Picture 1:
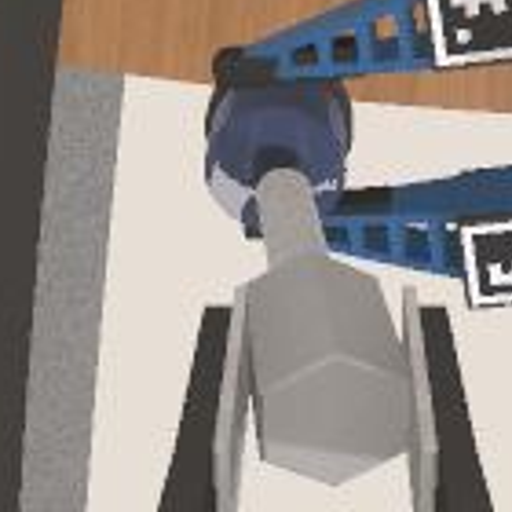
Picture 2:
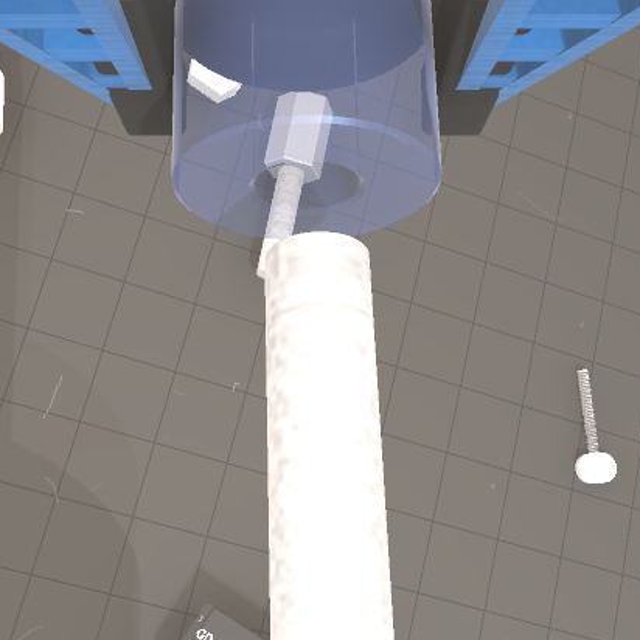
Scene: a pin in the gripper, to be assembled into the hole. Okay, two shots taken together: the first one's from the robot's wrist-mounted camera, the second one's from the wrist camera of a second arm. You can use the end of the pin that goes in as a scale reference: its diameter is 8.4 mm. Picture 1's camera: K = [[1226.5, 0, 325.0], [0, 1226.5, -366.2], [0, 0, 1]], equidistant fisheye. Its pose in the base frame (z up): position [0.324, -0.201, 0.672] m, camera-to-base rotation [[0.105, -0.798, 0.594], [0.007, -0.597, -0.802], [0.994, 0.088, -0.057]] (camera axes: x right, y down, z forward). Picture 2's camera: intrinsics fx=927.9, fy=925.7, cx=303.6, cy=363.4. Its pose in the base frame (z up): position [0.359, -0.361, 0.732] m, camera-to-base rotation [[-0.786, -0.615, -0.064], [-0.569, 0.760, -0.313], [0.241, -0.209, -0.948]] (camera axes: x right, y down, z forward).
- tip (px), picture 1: [283, 192]
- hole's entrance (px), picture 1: [275, 171]
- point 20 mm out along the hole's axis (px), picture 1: [269, 228]
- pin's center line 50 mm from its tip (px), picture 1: [323, 366]
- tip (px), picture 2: [316, 258]
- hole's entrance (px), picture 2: [306, 189]
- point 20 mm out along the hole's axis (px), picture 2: [312, 422]
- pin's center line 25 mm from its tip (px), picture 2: [329, 570]
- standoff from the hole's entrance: 6.8 mm
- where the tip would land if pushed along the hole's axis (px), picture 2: [315, 182]
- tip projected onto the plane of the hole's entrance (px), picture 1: [284, 174]
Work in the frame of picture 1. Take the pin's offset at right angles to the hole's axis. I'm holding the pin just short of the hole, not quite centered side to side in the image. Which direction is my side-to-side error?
Rightward.
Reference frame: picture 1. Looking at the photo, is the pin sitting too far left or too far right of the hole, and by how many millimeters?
Too far right, 1.5 mm
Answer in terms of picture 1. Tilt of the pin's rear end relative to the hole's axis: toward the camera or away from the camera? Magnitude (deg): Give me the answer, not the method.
toward, 1°
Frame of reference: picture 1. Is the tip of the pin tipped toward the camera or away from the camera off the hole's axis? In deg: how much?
away, 1°
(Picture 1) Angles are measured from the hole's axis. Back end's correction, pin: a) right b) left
b
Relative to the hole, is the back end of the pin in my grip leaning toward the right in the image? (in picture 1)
Yes
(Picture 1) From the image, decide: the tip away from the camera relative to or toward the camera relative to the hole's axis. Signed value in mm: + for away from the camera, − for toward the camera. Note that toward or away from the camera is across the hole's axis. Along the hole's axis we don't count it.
0.3
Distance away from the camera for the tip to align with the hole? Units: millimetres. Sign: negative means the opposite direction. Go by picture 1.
-0.3
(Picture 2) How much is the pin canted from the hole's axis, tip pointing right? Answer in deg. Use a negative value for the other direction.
-1
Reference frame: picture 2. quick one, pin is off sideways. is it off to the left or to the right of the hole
to the right
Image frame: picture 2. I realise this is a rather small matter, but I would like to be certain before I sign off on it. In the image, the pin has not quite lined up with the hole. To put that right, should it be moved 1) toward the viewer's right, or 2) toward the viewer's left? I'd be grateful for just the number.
2
